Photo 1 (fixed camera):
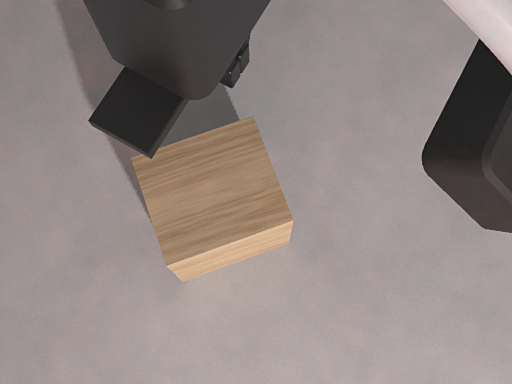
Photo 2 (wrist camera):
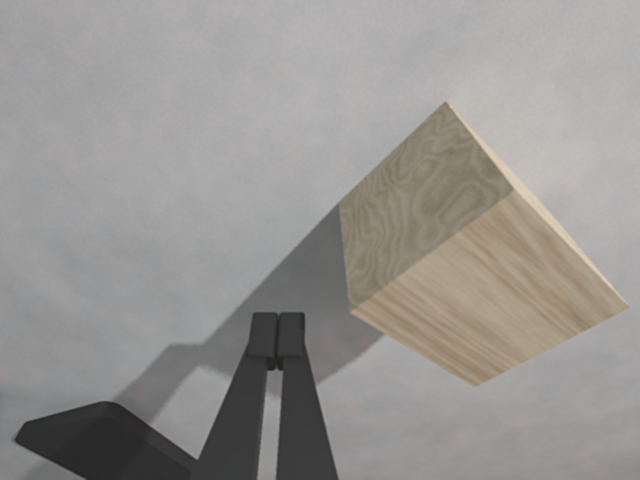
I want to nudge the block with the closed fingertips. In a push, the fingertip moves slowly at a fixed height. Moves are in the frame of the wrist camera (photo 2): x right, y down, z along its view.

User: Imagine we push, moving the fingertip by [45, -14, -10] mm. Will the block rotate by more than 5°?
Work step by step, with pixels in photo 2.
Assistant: The push goes from [279, 319] to [428, 278].
In photo 2, it goes mostly right.
The center of mass is at [460, 245]. Projected to the push's height, it's at [470, 266].
The push's line passes through the center of mass.
Pushing right, through the center of mass, slides it with almost no turn.
Answer: No.
